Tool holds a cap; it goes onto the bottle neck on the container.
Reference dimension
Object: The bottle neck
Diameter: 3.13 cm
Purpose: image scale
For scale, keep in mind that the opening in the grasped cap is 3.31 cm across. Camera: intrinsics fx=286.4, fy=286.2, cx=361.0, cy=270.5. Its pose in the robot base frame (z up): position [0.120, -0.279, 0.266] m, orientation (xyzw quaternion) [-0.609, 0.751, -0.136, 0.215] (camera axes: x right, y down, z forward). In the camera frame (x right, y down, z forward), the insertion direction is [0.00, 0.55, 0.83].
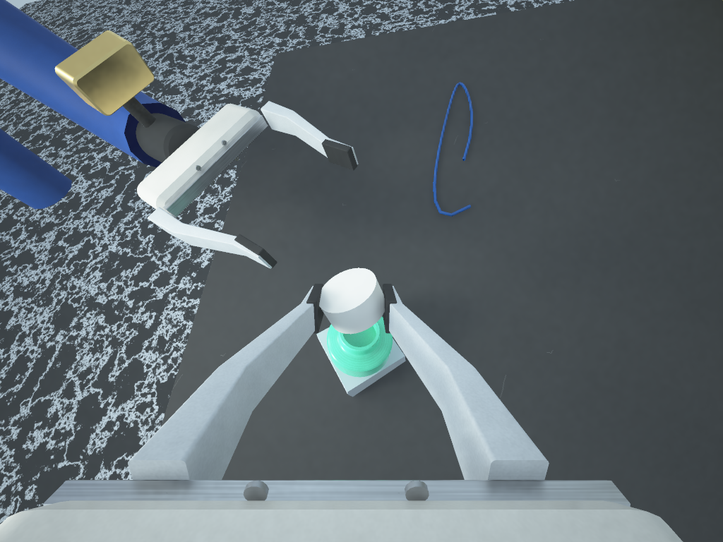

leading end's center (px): (358, 310)
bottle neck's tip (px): (359, 330)
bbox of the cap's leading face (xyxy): [331, 289, 386, 334]
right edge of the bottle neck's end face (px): (379, 330)
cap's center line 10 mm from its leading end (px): (352, 298)
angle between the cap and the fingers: 72°
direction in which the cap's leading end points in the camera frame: [0.36, 0.74, 0.57]
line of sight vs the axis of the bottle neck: 22°
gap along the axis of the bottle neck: 45.2 mm
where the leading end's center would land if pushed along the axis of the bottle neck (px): (358, 336)
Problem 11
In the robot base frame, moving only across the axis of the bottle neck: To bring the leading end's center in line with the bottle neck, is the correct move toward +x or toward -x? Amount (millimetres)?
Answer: 4.8 mm +x
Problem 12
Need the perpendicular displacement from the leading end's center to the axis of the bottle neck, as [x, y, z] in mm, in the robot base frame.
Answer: [4.8, -1.3, -0.6]
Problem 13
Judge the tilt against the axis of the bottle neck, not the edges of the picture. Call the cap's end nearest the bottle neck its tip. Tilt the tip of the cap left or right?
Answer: Left
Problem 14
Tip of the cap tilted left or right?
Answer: Right
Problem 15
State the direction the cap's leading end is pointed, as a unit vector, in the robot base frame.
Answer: [-0.42, -0.15, -0.90]
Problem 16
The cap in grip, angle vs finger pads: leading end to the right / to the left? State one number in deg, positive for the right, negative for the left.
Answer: 21
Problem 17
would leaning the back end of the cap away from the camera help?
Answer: no
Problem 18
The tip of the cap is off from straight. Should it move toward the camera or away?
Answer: away
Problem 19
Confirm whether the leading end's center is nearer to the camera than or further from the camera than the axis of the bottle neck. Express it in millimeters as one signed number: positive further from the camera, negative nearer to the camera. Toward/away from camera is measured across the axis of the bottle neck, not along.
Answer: -5.0
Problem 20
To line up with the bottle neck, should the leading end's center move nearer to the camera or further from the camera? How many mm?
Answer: 5.0 mm further
